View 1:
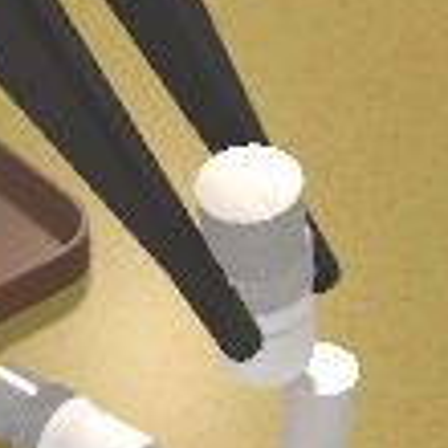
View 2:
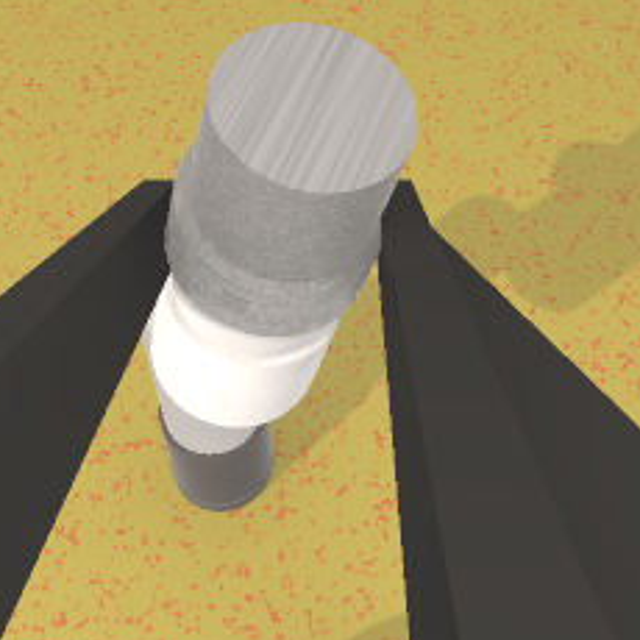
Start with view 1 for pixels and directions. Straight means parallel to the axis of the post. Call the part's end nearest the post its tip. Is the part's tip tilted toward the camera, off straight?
No.
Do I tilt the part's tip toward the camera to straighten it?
Yes.
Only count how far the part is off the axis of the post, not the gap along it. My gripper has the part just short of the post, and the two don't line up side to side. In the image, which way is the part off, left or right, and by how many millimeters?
Left, 15 mm
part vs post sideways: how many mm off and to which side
15 mm, left
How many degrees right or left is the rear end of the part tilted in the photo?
6.0° left.
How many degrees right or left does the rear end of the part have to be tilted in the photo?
6.0° right.
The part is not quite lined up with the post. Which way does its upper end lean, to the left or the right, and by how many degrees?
To the left, 6.0°
